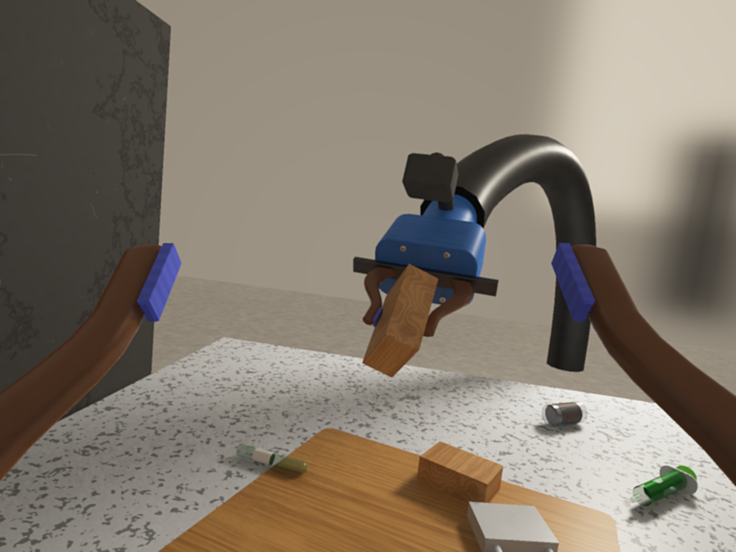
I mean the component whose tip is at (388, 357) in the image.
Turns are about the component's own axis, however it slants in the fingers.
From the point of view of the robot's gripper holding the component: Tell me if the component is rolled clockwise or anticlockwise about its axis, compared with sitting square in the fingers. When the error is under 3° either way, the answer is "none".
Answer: anticlockwise
